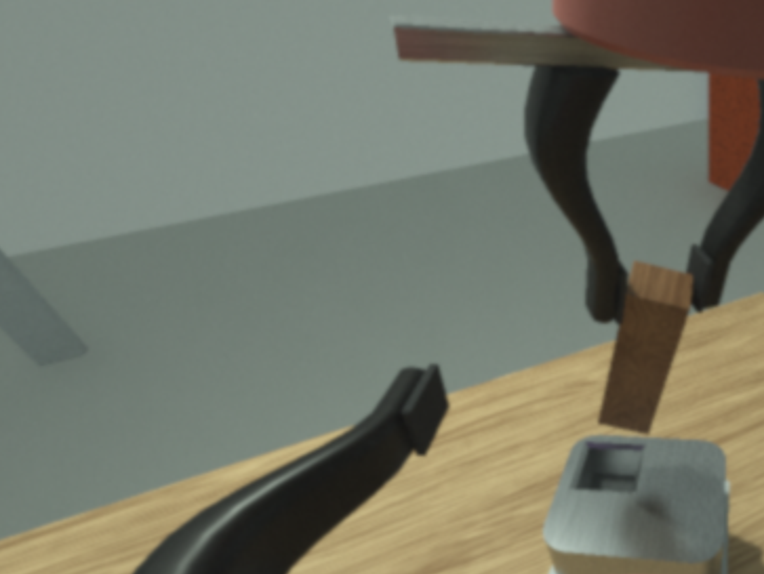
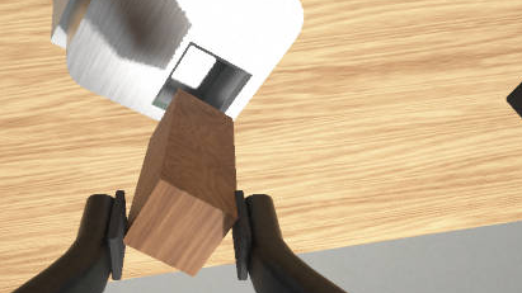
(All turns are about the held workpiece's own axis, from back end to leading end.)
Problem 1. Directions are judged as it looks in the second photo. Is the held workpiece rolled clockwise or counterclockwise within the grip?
Clockwise
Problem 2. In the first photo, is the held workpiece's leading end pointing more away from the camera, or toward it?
Away
